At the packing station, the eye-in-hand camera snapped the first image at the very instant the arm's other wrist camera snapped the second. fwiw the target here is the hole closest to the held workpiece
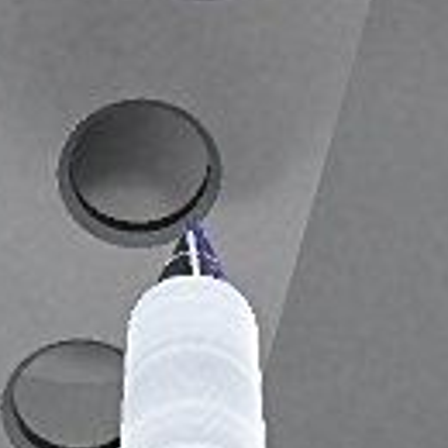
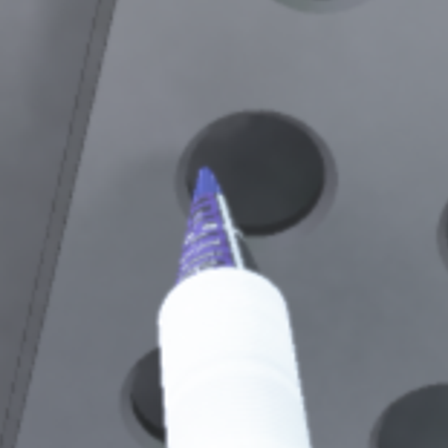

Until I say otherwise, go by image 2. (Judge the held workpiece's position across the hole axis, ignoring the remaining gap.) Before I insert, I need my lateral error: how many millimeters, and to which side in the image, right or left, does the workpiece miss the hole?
5.2 mm, left
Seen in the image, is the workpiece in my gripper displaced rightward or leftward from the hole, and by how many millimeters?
Leftward, 5.2 mm
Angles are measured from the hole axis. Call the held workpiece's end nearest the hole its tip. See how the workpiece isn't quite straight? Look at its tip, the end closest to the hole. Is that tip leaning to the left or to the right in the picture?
Left
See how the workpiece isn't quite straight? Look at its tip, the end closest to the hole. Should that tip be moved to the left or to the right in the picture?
Right
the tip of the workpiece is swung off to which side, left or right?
left
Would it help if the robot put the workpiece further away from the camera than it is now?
Yes
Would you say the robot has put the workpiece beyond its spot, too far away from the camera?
No
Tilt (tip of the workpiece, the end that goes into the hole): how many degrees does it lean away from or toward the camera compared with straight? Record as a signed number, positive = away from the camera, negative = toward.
-4°
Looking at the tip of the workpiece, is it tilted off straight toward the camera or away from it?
Toward
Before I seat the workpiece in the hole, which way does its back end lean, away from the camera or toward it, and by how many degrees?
Away from the camera, by 4 degrees.
